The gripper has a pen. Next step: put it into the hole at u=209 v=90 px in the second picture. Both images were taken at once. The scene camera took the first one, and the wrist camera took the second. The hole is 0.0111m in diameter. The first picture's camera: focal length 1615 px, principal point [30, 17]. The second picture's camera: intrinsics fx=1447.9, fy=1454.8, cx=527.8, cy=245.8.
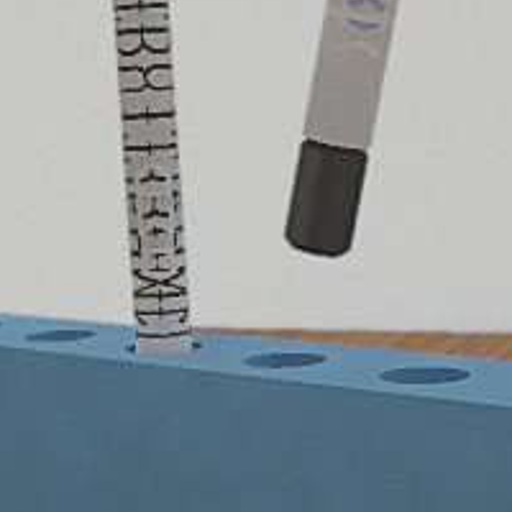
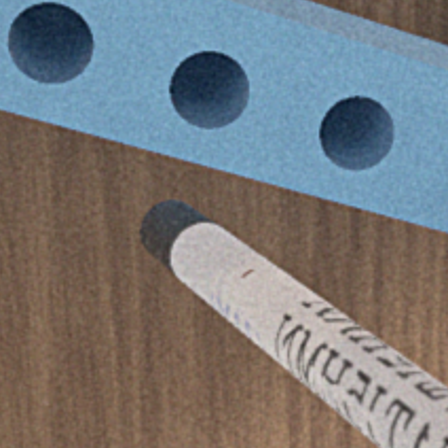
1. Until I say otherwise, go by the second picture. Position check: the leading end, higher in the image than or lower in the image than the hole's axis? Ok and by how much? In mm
Lower, 14.7 mm
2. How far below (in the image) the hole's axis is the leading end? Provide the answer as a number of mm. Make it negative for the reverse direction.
14.7
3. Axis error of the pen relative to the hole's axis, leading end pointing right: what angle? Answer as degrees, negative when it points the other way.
-15
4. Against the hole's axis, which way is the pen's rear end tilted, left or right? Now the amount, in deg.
Right, 15 degrees
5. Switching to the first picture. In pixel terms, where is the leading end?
[315, 250]
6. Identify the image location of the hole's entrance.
[423, 375]
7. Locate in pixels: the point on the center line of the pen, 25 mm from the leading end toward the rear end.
[354, 42]
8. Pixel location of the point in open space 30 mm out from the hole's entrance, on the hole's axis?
[405, 131]
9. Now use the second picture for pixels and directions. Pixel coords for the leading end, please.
[167, 228]
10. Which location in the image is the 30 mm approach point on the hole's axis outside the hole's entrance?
[229, 134]
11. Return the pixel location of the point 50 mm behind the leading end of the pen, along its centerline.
[325, 349]
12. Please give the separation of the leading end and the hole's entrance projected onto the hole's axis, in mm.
17.2 mm
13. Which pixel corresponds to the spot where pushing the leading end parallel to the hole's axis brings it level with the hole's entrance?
[161, 195]
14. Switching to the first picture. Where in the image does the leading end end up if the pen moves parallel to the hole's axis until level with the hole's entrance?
[326, 397]
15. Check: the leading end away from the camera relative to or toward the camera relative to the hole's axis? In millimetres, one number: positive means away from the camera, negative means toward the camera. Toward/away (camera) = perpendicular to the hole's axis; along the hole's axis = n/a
-11.8
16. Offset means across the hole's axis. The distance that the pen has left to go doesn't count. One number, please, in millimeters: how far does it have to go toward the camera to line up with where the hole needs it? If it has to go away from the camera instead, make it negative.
-11.8 mm
